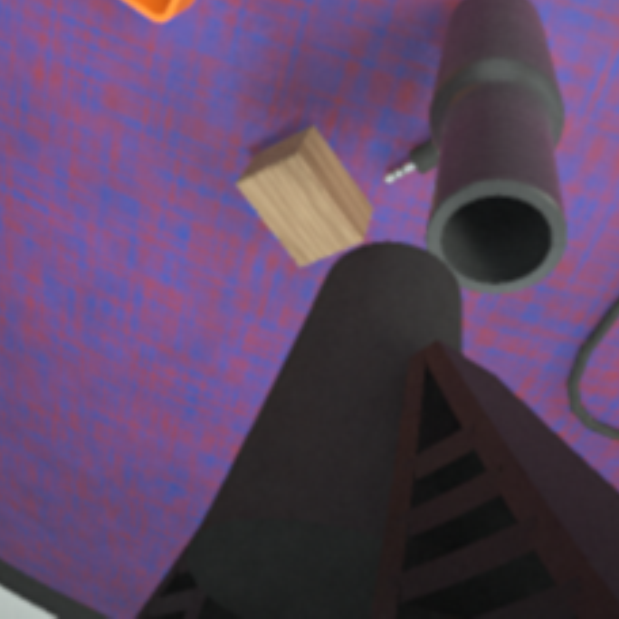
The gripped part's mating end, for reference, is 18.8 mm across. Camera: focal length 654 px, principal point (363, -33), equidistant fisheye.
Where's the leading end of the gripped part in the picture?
(391, 300)
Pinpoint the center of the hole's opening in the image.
(496, 241)
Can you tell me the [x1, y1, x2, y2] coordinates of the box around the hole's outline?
[440, 195, 552, 284]
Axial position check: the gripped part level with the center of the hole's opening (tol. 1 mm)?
no
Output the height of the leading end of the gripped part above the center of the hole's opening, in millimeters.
32 mm
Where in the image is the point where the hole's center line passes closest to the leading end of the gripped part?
(492, 374)
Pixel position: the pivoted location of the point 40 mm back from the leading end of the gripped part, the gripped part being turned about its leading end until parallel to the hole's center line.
(313, 590)
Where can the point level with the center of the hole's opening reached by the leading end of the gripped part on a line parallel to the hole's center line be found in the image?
(420, 176)
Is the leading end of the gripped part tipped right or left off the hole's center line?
left
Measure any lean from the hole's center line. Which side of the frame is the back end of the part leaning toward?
Right
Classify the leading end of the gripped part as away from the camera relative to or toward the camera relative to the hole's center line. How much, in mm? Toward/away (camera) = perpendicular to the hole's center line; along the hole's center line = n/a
toward, 12 mm
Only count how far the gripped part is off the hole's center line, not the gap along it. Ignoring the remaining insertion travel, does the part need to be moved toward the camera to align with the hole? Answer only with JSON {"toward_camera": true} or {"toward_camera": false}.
{"toward_camera": false}
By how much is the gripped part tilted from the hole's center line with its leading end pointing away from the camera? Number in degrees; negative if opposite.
7
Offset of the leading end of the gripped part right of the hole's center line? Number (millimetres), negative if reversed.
-14
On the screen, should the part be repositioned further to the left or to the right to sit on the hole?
It should be repositioned further to the right.
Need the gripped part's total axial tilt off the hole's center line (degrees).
7 deg
